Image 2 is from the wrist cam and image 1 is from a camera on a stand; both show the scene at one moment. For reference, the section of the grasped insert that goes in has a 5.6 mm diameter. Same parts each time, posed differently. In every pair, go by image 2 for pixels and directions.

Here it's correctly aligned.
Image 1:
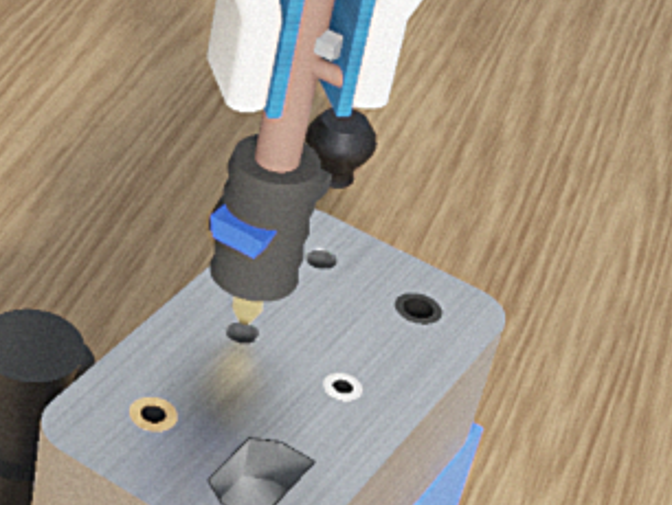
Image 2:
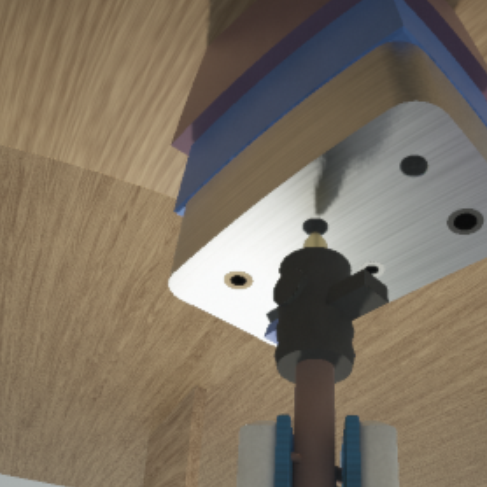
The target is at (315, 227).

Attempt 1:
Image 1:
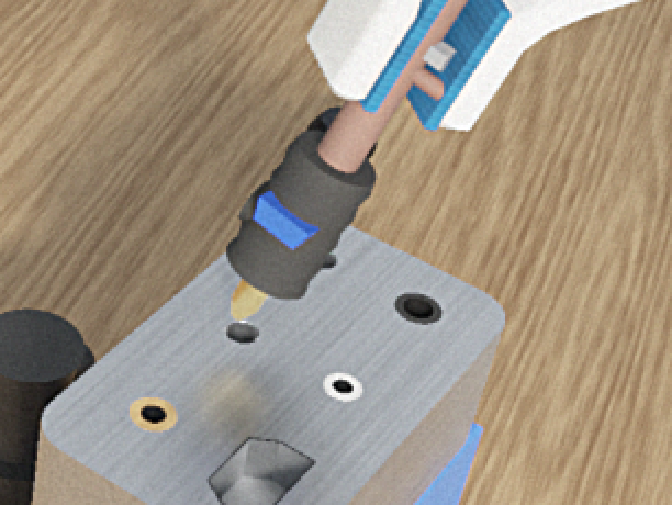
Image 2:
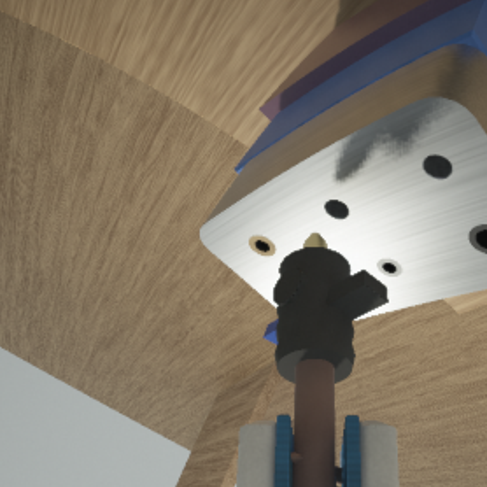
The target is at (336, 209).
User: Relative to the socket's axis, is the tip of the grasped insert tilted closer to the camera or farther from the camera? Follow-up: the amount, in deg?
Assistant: 6 deg farther
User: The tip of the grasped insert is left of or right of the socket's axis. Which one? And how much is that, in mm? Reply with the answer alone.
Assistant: 1.8 mm left
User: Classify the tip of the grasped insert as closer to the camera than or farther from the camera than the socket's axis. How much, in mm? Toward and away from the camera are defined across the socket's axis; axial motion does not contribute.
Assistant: 4.0 mm farther
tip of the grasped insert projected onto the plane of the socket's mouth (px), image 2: (324, 216)

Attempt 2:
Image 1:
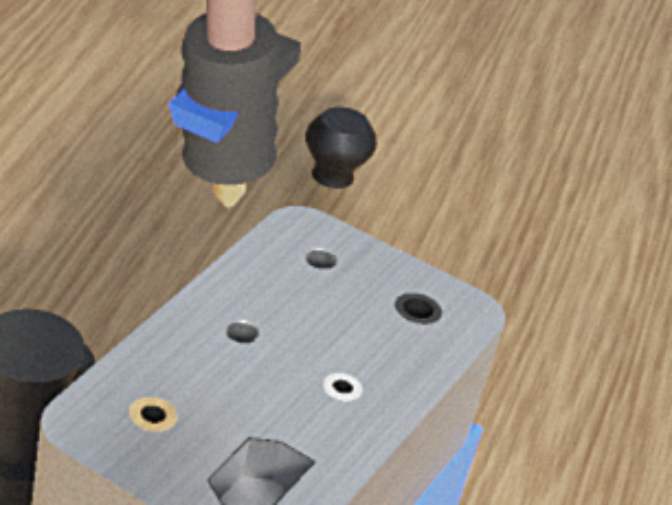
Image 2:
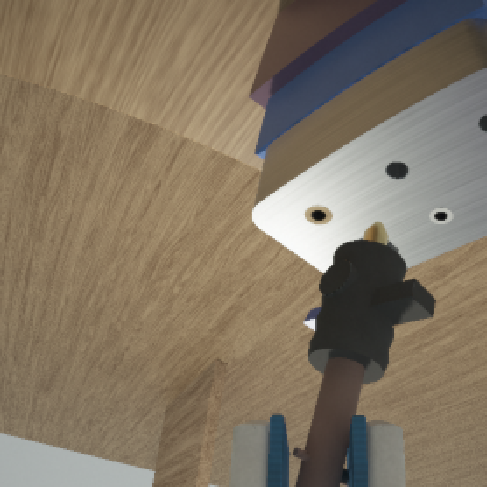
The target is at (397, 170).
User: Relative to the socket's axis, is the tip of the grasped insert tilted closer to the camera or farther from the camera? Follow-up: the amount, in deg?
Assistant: 3 deg closer
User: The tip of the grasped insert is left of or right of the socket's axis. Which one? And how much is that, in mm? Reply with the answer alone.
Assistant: 4.8 mm left
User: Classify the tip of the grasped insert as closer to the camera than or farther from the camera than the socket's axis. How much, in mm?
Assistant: 5.4 mm closer
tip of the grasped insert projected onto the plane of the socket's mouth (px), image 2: (378, 155)

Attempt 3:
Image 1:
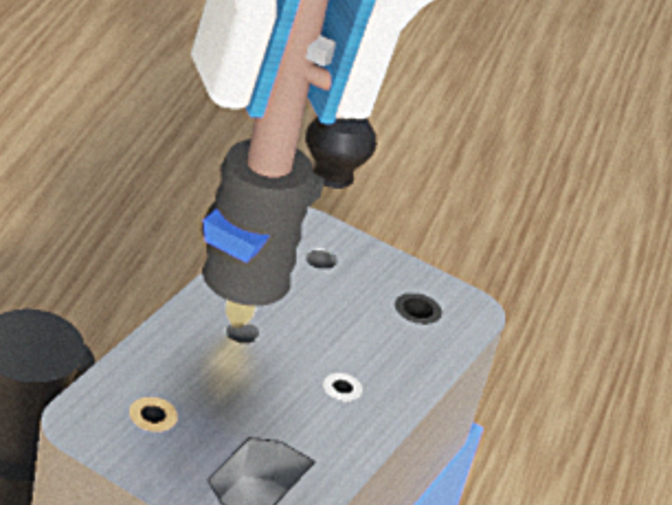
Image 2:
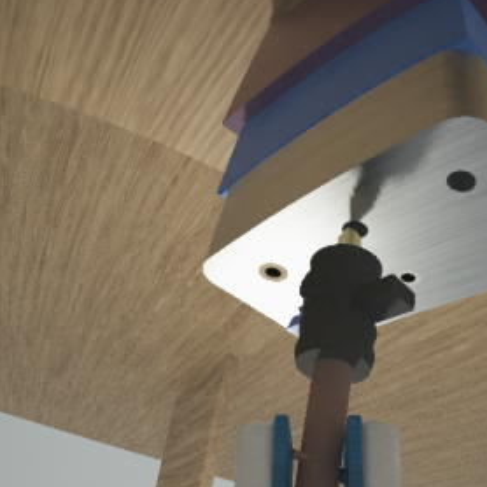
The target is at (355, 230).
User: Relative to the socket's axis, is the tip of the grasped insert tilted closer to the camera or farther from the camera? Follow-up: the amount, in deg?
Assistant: 0 deg
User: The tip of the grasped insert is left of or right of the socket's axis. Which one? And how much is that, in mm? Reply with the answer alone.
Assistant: 1.0 mm left
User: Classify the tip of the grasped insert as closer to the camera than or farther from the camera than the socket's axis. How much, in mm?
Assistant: 0.8 mm closer
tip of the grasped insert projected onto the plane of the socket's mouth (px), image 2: (351, 227)

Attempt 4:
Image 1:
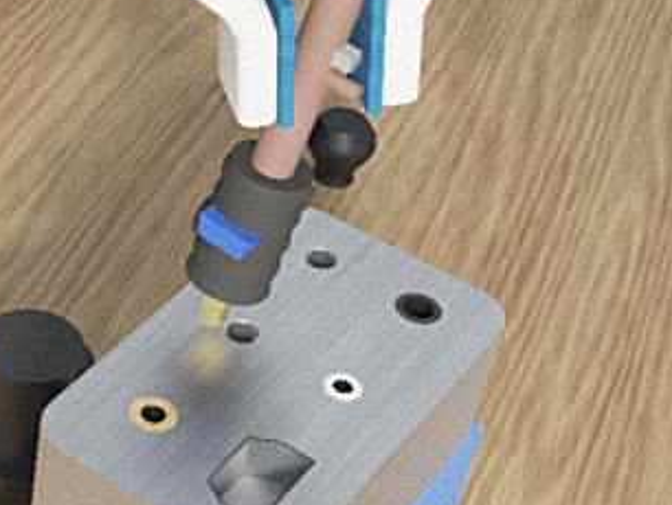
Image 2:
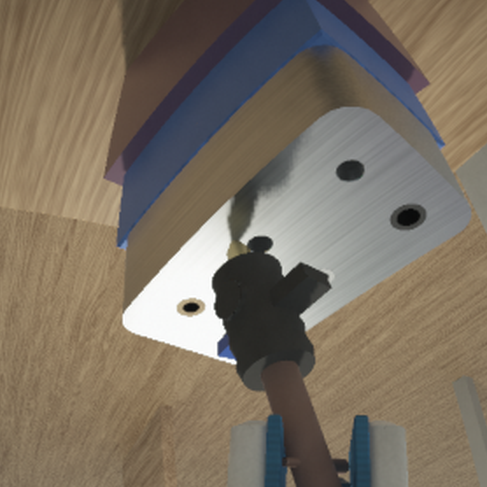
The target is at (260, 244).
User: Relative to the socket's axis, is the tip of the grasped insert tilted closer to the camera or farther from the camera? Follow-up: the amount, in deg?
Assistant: 0 deg
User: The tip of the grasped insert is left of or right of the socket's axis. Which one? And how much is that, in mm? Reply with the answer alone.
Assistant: 5.9 mm left
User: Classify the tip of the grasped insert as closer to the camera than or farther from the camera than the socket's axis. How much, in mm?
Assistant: 2.1 mm closer
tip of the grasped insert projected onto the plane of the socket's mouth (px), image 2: (234, 242)

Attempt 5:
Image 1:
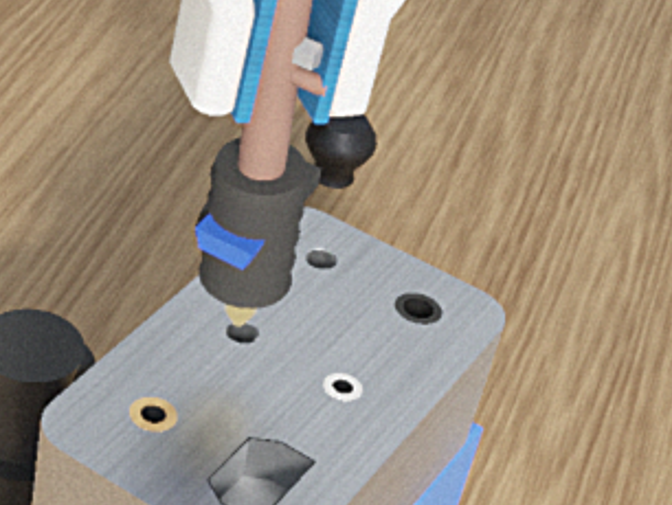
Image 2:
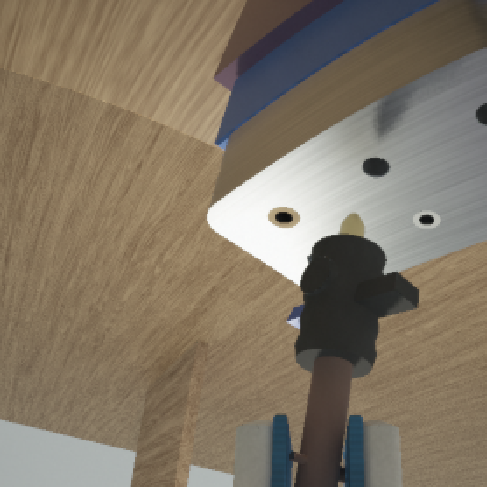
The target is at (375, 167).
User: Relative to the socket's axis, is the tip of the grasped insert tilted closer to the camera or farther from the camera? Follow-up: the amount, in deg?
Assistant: 4 deg closer
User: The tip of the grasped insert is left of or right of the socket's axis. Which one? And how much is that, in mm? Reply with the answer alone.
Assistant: 4.6 mm left
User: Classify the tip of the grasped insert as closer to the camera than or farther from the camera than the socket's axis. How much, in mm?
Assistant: 6.9 mm farther
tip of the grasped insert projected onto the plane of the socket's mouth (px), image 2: (355, 188)
